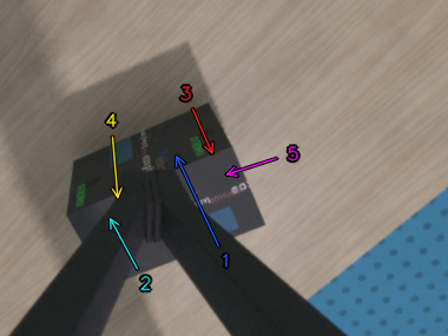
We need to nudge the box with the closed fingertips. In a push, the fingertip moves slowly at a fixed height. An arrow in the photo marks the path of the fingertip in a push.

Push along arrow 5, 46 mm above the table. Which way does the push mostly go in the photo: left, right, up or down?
left

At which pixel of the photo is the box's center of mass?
(160, 189)

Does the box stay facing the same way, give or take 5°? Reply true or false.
true
